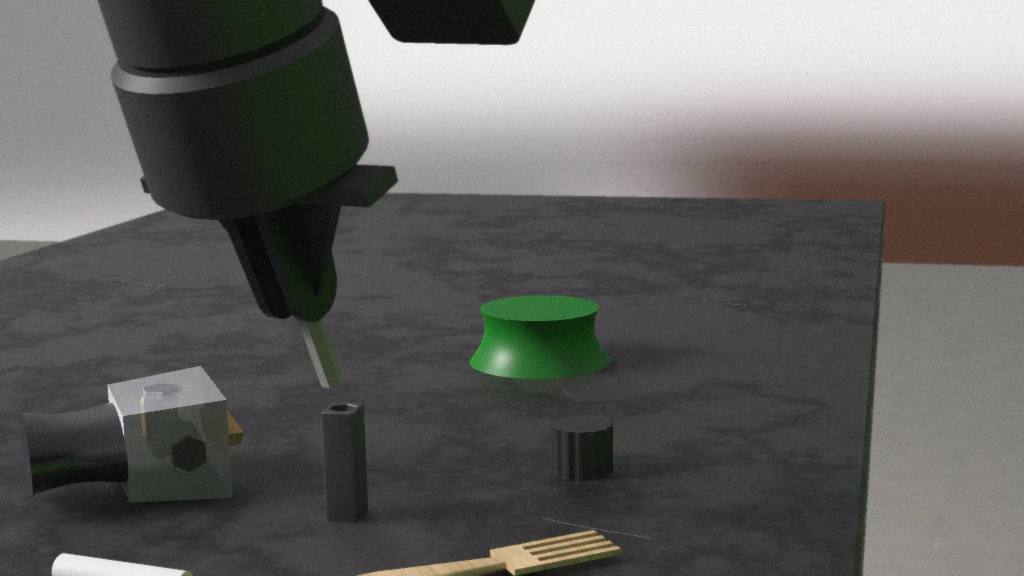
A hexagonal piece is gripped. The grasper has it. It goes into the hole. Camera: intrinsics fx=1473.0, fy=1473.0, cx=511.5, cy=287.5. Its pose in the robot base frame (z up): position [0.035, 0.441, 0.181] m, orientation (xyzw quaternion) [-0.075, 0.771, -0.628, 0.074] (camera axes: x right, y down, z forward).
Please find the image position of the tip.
(332, 382)
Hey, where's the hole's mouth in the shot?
(342, 407)
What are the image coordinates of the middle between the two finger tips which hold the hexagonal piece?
(304, 313)
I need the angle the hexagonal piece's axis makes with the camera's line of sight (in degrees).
64°
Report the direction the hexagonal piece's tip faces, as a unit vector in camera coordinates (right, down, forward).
[0.25, 0.88, 0.41]
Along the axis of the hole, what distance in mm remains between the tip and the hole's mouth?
10 mm
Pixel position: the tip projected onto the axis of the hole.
(341, 380)
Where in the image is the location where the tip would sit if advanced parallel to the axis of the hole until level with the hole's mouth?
(333, 409)
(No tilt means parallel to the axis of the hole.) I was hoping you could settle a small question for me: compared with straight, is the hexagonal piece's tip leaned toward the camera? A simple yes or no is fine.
No
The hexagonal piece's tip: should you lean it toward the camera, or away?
toward
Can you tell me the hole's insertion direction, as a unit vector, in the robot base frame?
[0.00, 0.00, -1.00]
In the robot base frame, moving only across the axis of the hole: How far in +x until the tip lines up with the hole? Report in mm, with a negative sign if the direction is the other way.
-2
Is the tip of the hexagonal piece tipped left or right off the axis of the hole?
right
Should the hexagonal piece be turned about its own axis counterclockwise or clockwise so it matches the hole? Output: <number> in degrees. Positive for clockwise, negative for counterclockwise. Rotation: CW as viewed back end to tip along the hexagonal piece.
2
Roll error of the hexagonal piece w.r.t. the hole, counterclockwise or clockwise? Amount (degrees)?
counterclockwise, 2°
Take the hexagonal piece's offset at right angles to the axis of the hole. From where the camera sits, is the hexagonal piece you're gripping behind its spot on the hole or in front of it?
In front
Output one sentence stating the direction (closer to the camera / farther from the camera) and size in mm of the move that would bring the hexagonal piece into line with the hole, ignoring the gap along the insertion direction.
Move it 2 mm farther from the camera.
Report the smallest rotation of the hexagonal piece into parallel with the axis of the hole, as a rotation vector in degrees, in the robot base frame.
[16, -10, 0]
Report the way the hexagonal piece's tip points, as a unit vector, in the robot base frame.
[-0.18, -0.27, -0.95]
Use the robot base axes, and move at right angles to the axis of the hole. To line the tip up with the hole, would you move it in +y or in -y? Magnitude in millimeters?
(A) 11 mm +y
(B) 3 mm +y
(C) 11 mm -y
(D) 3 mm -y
D
